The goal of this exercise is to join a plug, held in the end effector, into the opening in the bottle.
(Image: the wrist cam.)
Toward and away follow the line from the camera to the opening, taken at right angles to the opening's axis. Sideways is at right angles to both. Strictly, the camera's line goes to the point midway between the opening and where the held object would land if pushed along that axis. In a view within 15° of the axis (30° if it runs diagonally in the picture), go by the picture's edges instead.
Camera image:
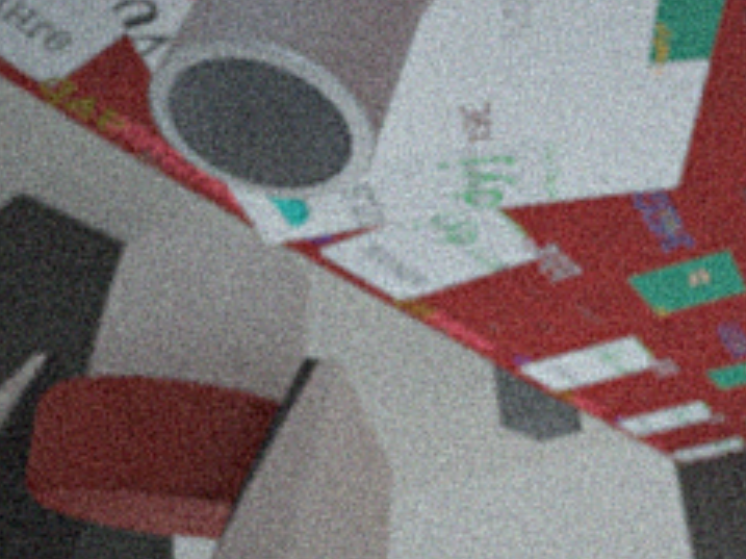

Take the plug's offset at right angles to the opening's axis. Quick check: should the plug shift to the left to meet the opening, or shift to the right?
It should shift to the left.

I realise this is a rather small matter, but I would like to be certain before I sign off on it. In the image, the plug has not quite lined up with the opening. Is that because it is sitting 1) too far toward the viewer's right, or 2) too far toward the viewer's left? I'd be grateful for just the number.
1

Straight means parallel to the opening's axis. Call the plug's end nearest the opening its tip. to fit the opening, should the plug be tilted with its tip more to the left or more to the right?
right
